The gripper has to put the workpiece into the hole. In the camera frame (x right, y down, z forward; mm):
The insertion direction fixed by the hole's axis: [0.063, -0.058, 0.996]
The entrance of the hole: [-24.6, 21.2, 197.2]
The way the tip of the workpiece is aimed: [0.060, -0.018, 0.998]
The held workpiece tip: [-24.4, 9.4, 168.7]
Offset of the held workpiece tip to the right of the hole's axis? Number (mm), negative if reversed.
1.9

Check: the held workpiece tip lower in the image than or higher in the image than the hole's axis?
Higher

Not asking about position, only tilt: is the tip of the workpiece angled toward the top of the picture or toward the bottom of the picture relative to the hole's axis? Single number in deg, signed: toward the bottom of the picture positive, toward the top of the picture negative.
2
